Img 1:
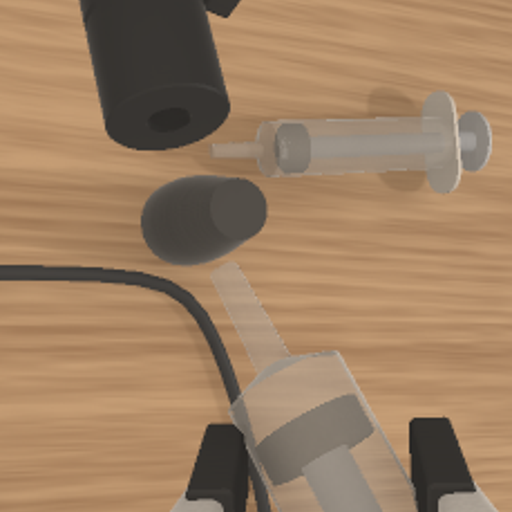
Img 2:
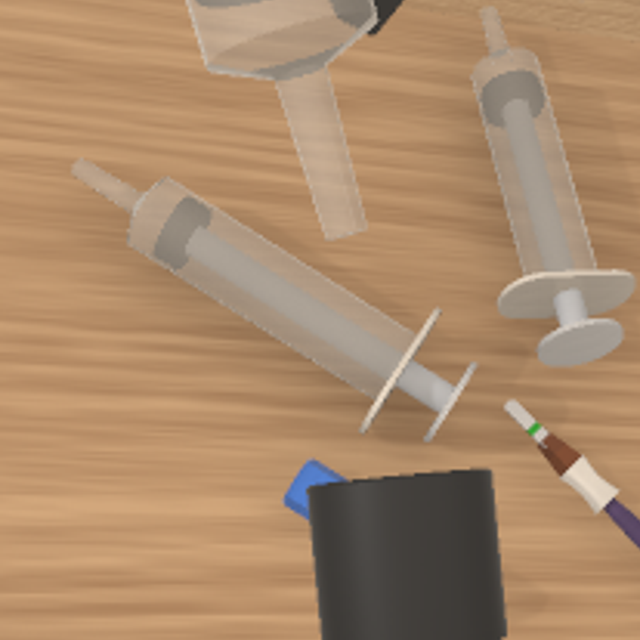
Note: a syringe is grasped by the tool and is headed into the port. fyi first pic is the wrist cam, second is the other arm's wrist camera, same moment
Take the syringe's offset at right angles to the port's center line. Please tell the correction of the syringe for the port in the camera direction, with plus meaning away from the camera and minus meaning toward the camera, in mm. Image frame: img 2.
+1.0 mm

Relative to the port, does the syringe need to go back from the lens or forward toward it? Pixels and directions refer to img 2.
Back from the lens, 1.0 mm.

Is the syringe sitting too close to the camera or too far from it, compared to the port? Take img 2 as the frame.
Too close

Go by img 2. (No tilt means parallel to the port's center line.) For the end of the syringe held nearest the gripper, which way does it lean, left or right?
left

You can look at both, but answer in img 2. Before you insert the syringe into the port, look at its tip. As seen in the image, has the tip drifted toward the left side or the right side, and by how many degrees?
The right side, 11 degrees

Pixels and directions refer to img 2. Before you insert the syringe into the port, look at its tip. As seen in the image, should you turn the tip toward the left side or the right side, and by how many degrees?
The left side, 11 degrees

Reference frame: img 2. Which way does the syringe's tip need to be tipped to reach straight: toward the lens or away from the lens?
Toward the lens, by 9°.

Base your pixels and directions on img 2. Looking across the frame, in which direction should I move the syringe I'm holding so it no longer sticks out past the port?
To the right.

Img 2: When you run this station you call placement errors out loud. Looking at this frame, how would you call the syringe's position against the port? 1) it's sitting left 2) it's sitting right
1
